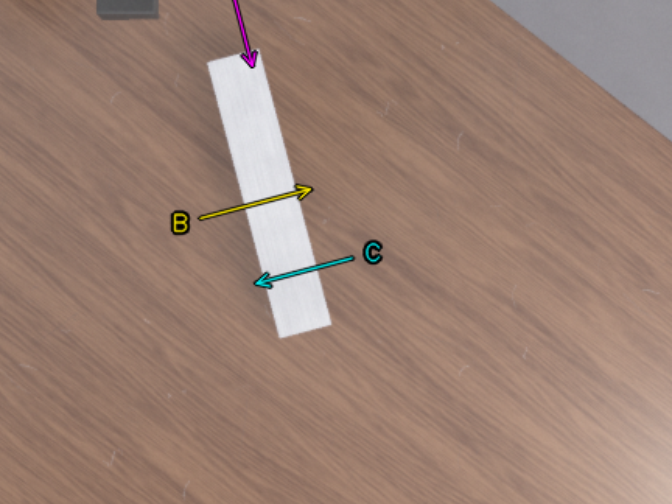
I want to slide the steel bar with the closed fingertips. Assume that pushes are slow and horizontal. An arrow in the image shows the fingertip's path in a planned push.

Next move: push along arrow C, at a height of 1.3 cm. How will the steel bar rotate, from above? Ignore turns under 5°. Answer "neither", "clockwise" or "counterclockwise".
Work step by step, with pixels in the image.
The push goes from (352, 258) to (256, 283).
In the image, it goes mostly left.
The center of mass is at (269, 193).
The push's line passes below the center of mass.
Pushing left, below the center of mass, turns it clockwise.
Answer: clockwise
